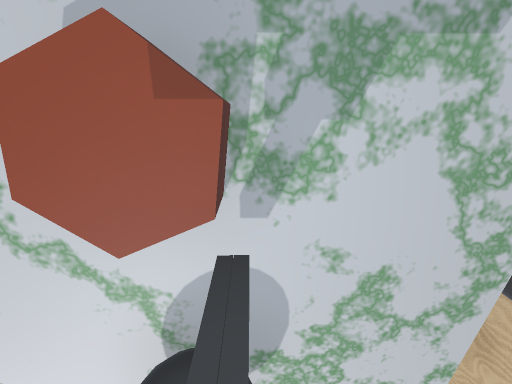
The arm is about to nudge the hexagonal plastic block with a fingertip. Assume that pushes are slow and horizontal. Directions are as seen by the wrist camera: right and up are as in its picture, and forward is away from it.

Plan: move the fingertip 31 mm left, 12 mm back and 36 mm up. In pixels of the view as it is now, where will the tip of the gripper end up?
[154, 184]

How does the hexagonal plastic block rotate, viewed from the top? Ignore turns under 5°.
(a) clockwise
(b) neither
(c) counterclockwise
b
